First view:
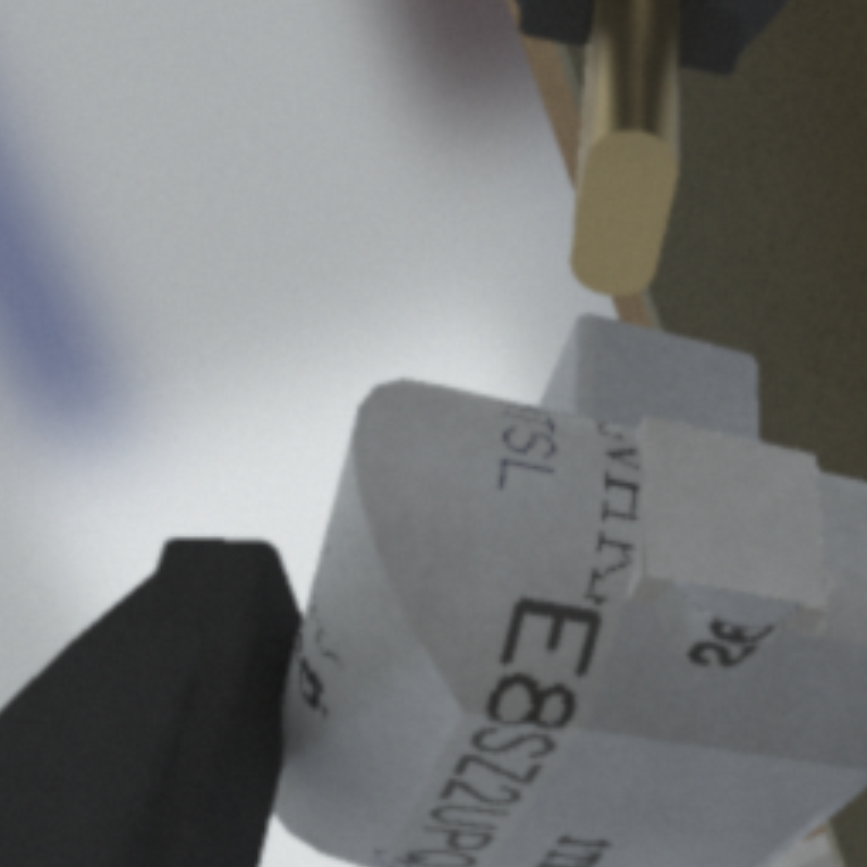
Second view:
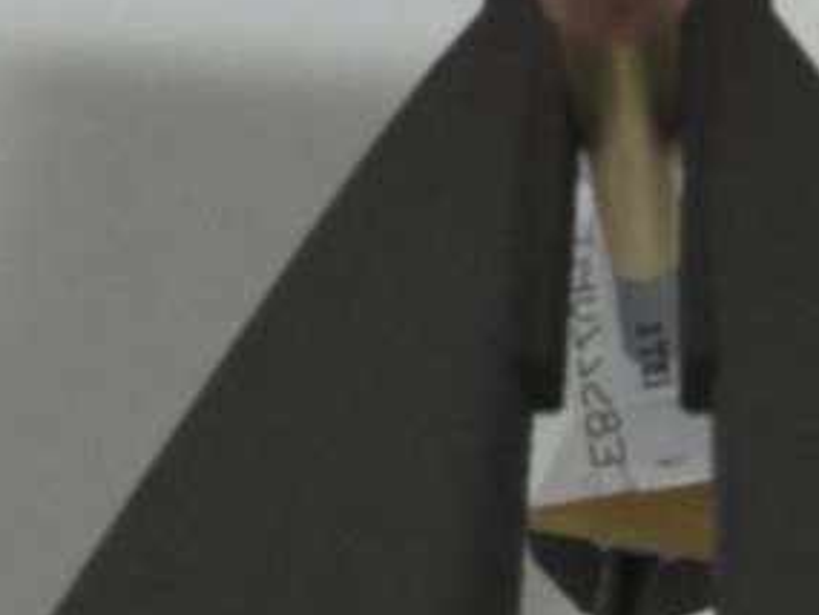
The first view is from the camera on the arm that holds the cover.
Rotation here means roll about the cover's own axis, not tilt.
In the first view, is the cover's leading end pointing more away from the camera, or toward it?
away
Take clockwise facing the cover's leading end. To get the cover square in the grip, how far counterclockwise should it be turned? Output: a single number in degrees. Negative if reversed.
-19
